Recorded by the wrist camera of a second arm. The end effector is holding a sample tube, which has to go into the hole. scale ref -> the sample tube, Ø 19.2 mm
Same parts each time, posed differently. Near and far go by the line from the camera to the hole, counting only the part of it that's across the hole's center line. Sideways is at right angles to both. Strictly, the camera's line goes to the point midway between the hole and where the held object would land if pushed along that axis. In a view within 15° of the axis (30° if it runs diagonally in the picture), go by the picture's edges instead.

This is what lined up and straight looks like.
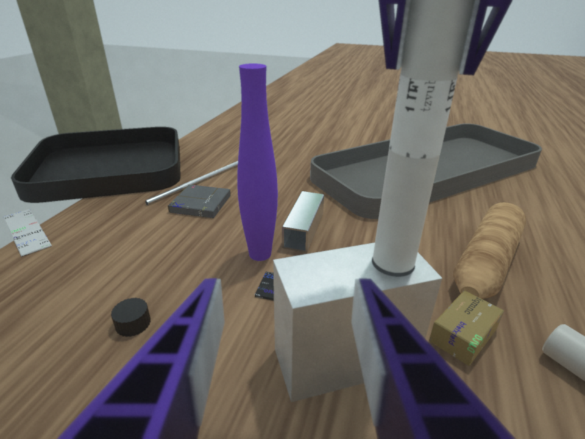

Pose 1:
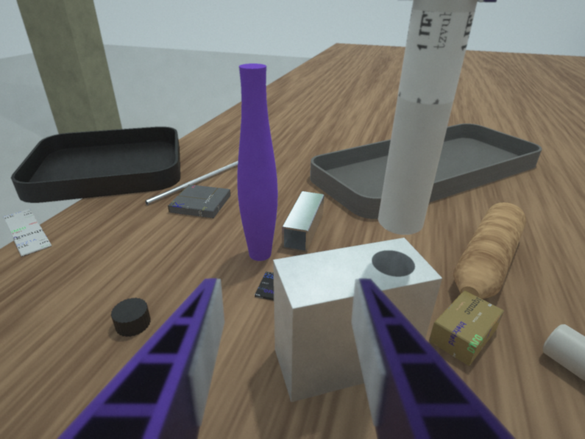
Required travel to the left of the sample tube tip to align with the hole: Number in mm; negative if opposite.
-0.2
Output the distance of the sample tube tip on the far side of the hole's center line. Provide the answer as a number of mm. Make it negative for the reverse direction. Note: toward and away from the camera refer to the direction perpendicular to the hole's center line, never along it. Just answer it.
0.1
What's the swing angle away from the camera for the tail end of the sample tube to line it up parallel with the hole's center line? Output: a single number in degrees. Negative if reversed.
2
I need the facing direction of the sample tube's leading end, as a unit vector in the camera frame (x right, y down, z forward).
[-0.01, 0.84, 0.55]

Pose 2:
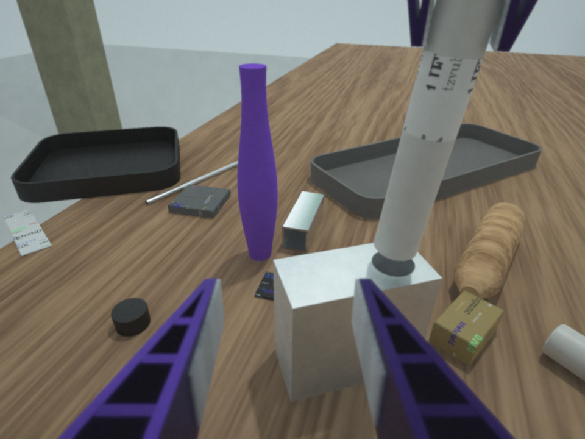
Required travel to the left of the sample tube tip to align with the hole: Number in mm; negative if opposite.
-0.5
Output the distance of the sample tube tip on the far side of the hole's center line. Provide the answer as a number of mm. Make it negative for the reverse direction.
-1.9
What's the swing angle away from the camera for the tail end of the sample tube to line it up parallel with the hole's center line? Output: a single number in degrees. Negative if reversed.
0
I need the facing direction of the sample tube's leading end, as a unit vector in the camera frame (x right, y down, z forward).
[-0.09, 0.83, 0.55]

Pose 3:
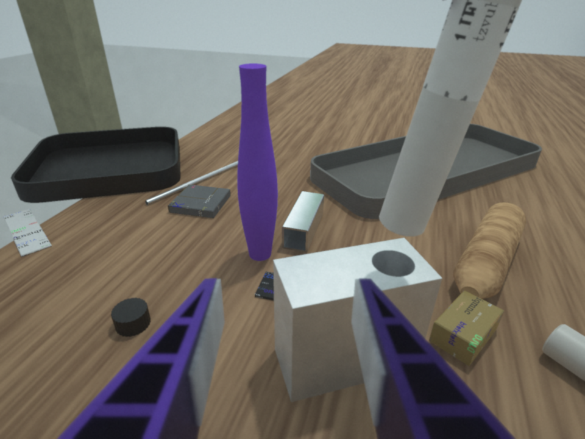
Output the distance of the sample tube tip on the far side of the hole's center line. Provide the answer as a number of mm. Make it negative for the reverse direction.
-6.2
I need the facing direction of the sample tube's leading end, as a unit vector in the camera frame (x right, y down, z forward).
[-0.16, 0.83, 0.53]

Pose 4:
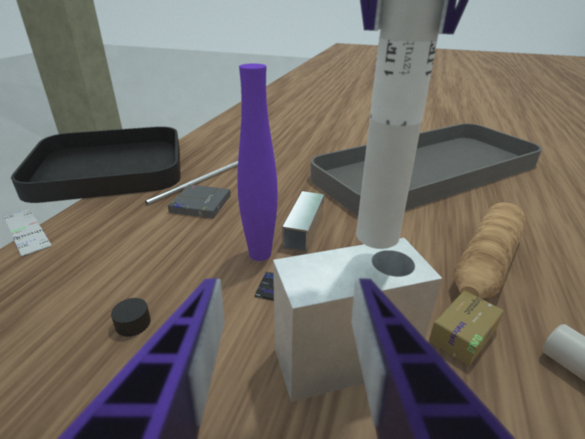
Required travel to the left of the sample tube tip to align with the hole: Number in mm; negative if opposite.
-8.8
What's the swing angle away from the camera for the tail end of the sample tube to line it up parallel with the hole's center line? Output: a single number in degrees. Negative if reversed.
0
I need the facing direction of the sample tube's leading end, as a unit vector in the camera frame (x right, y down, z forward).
[-0.01, 0.85, 0.52]

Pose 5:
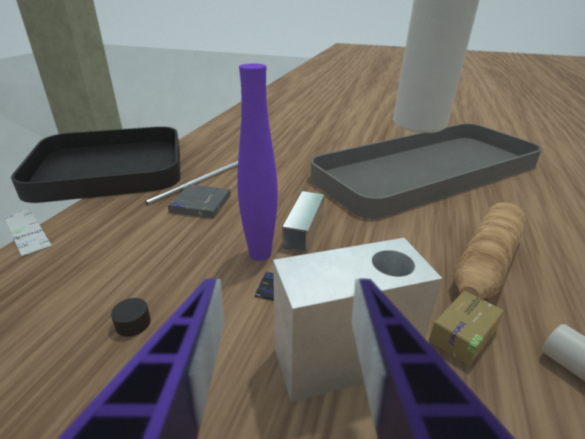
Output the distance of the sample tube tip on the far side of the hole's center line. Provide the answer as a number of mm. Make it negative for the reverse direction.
-4.2
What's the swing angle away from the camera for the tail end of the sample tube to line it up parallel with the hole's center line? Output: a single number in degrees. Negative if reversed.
2
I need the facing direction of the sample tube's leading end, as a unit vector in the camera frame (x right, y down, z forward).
[-0.02, 0.83, 0.56]

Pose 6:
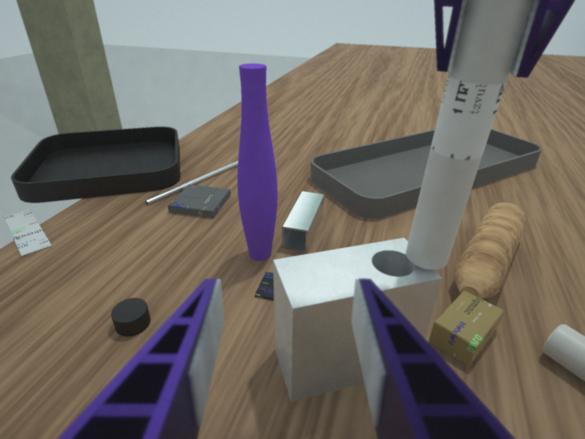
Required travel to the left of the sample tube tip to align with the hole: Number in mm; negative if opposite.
13.9
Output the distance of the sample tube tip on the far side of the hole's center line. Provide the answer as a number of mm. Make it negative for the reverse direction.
9.3
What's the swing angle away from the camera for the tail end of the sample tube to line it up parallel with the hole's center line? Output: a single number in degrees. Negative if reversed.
2
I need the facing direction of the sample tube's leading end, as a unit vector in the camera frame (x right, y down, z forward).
[-0.02, 0.83, 0.55]

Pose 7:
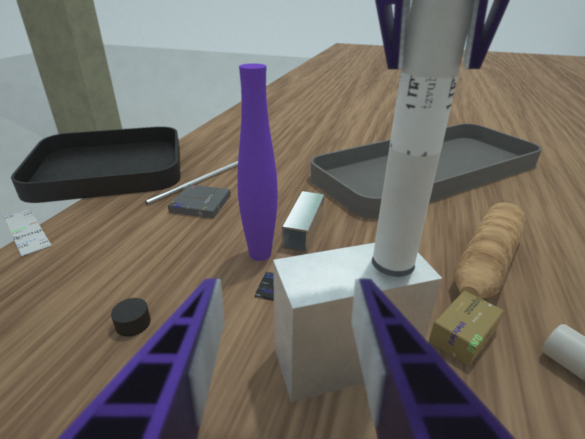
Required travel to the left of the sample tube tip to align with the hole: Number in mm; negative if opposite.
0.0
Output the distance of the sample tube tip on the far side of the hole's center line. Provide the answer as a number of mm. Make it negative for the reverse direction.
0.0
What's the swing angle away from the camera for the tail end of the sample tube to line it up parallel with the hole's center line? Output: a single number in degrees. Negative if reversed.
0
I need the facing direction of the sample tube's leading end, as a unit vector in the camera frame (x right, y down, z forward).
[-0.01, 0.85, 0.53]
